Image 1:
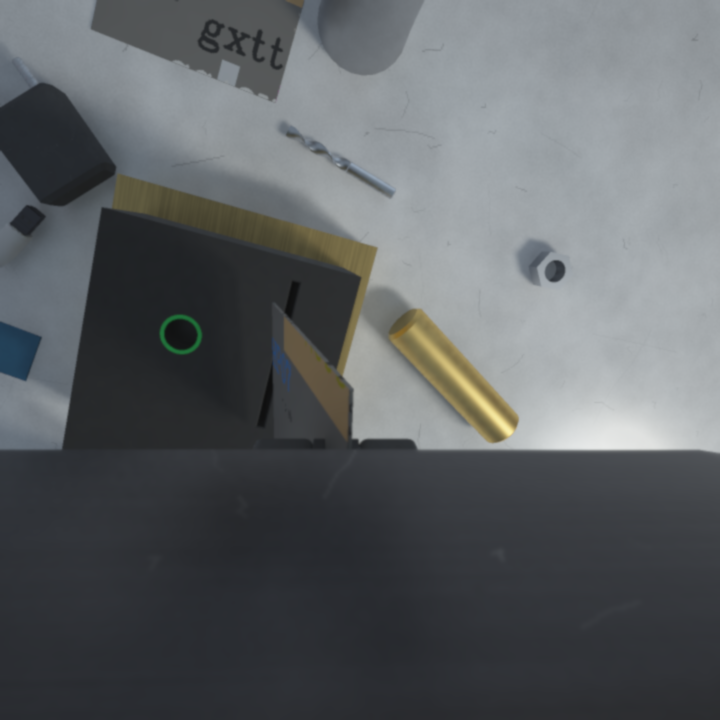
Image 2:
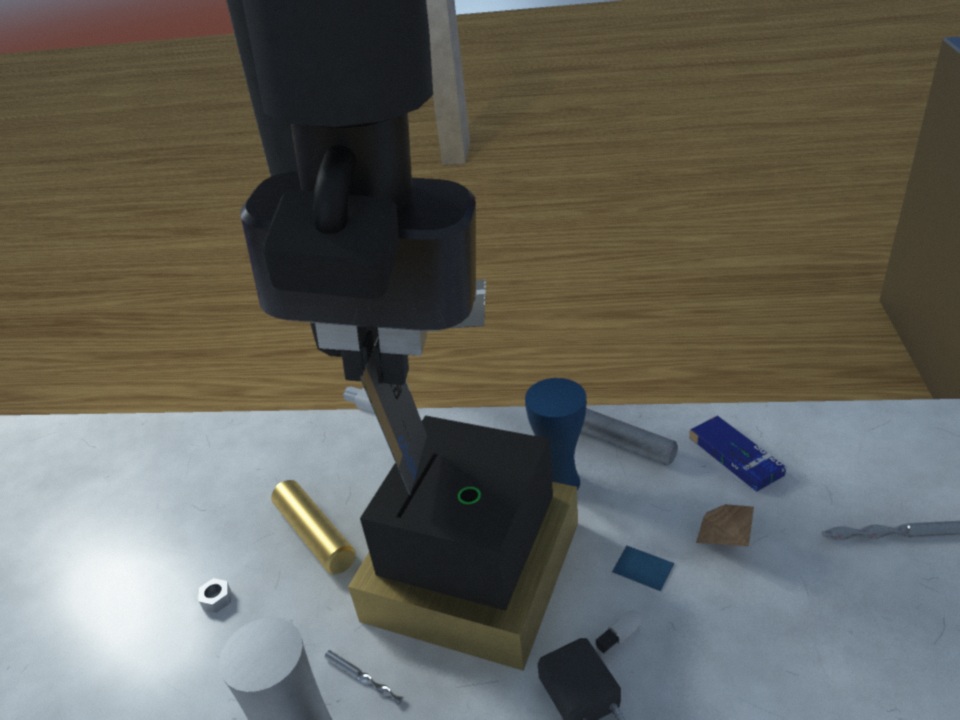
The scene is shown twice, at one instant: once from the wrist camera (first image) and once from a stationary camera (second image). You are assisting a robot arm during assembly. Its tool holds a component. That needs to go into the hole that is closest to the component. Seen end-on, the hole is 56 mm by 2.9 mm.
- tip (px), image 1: [274, 380]
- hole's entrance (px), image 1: [277, 356]
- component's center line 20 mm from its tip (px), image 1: [284, 400]
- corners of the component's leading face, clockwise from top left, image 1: [272, 306], [274, 306], [276, 447], [274, 448]
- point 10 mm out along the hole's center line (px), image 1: [277, 363]
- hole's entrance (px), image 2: [418, 484]
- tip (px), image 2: [418, 463]
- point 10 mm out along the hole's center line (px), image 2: [415, 472]
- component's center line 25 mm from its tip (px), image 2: [406, 432]
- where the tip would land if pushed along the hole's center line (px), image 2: [421, 477]
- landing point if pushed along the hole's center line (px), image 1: [274, 371]
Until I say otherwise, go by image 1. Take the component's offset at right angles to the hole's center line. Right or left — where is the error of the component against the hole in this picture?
Left
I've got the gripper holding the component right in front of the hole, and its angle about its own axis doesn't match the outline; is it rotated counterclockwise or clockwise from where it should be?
It's rotated 14.1° counterclockwise from where it should be.
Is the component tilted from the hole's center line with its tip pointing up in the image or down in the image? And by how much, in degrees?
3.0° up
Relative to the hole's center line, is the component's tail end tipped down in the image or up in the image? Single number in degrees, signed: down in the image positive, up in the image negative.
3.0
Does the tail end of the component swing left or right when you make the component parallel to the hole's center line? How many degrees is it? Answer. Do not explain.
9.7° left
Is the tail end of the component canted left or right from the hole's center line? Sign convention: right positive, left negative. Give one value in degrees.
9.7
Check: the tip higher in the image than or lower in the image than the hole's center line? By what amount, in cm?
0.55 cm lower
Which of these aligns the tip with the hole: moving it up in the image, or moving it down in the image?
up
